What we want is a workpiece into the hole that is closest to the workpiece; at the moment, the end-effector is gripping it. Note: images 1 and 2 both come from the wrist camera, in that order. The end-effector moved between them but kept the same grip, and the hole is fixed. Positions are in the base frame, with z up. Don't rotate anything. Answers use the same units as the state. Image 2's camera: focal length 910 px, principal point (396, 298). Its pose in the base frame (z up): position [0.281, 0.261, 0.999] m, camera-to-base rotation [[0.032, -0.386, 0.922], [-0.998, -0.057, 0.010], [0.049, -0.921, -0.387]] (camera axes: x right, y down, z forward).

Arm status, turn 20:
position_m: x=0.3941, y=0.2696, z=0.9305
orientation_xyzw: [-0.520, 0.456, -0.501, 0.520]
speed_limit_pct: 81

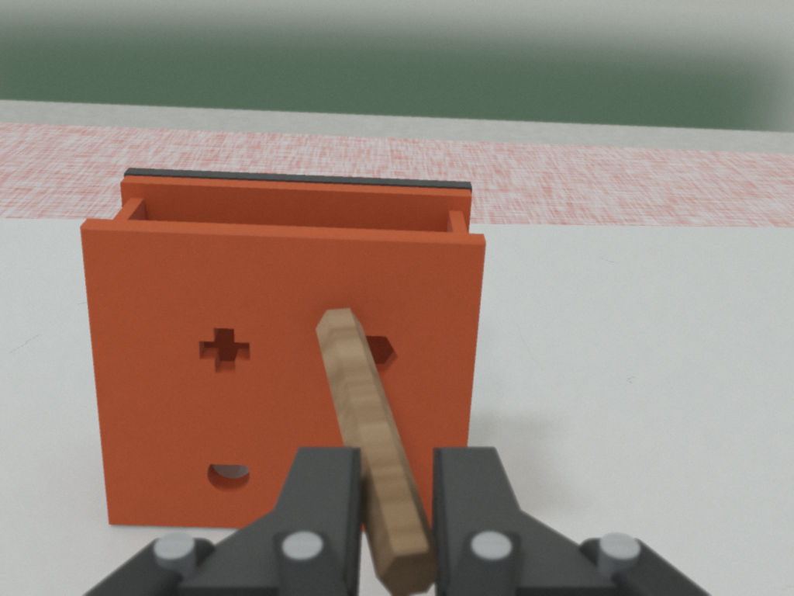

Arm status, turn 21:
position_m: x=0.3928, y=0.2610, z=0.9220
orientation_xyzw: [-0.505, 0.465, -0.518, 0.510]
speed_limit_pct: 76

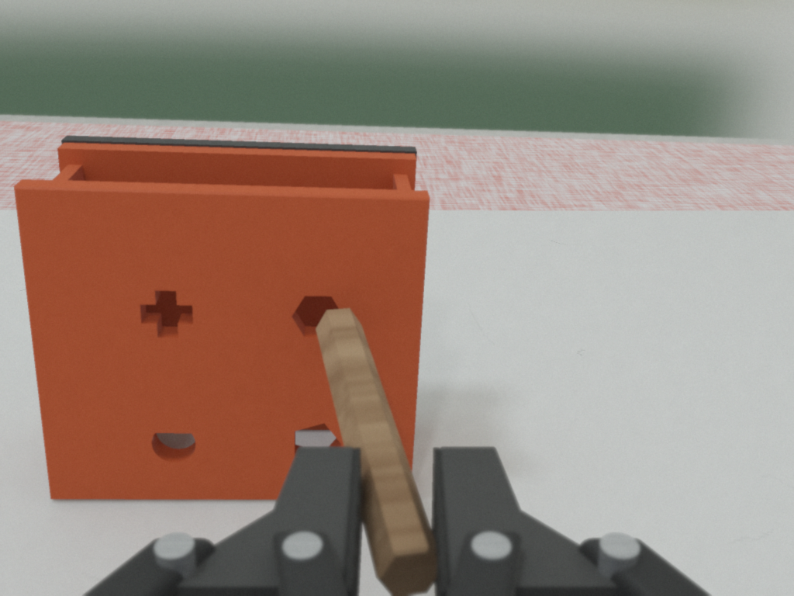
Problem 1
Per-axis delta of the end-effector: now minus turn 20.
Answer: x=-0.0013, y=-0.0086, z=-0.0085

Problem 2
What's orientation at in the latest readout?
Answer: [-0.505, 0.465, -0.518, 0.510]
